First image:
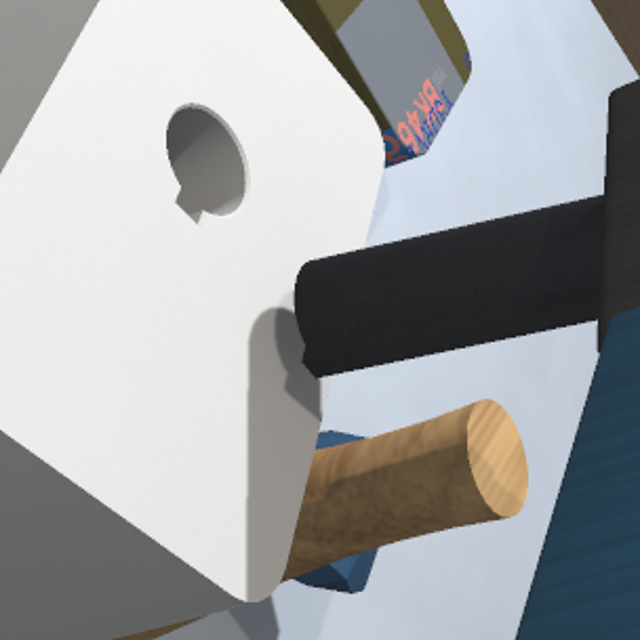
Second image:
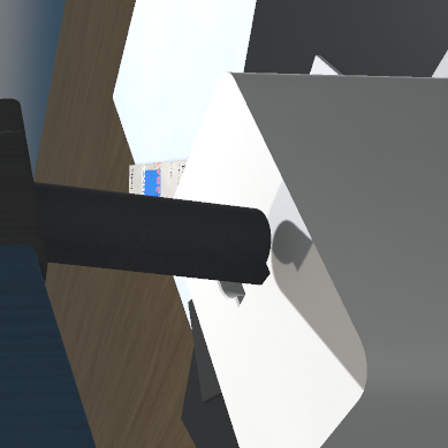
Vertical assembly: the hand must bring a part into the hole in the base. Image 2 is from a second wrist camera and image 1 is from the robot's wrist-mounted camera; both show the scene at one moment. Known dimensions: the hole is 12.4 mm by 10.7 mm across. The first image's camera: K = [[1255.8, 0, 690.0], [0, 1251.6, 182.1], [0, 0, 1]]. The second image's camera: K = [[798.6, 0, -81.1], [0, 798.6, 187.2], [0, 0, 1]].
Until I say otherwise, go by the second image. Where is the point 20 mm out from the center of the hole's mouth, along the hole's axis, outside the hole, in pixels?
[111, 264]

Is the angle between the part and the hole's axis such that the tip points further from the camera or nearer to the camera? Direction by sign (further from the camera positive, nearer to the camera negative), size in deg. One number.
5

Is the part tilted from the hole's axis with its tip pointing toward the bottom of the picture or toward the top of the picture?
down

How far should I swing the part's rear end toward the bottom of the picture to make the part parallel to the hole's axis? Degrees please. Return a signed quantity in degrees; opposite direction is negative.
5

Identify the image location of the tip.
[251, 243]

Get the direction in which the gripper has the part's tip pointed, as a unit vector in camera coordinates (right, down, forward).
[0.99, 0.12, 0.12]

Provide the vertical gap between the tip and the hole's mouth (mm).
4.0 mm

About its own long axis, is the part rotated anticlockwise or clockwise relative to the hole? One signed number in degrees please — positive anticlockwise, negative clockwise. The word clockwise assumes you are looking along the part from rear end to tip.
1

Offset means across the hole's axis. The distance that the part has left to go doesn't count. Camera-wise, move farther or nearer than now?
Farther

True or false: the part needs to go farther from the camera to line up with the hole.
True

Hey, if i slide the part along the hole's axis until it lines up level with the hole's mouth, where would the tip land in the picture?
[277, 243]

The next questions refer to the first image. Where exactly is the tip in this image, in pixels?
[322, 313]

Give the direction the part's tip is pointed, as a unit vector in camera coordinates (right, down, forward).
[-0.96, 0.22, 0.18]

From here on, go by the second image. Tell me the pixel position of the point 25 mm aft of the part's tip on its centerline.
[88, 224]

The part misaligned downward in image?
No

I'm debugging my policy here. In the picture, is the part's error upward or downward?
Upward

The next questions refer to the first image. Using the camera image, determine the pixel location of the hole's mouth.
[210, 160]

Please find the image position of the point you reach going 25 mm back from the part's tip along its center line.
[569, 259]

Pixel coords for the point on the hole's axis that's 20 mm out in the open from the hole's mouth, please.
[392, 92]

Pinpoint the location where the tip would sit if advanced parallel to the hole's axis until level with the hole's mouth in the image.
[288, 324]

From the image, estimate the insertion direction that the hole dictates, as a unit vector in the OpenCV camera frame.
[-0.92, 0.30, 0.27]

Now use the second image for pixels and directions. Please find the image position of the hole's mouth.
[228, 266]

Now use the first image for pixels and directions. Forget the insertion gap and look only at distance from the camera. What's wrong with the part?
Too far from the camera.

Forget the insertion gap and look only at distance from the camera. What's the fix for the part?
Move it toward the camera.
